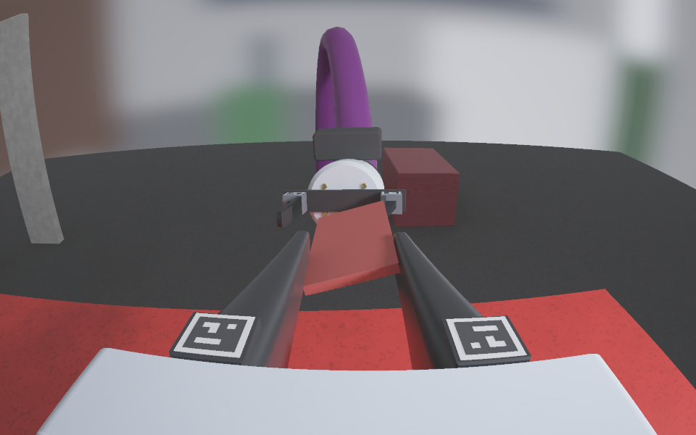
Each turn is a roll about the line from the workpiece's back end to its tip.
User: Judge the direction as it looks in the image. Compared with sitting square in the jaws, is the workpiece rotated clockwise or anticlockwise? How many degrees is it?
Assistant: 17° anticlockwise
